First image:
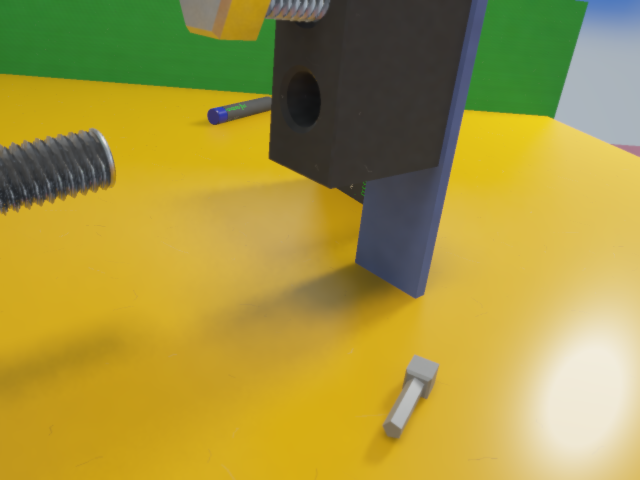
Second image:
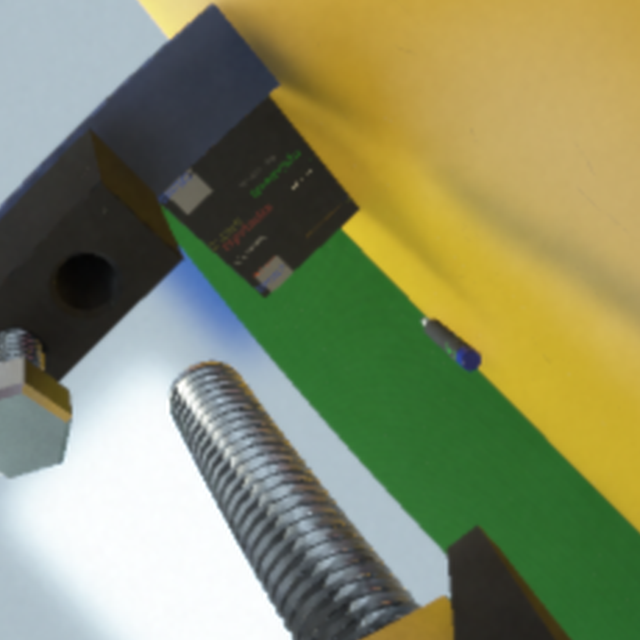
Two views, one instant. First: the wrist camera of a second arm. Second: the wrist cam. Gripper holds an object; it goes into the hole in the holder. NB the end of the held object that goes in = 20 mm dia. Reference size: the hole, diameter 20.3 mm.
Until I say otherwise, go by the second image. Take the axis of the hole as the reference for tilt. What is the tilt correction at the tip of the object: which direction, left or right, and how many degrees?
Right, 4°
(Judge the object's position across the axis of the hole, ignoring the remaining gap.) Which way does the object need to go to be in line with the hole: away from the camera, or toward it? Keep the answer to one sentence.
It needs to go toward the camera.
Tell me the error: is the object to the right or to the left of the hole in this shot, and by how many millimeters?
To the right, 23 millimeters
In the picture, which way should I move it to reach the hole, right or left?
left
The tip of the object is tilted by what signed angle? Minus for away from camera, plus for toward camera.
-4°
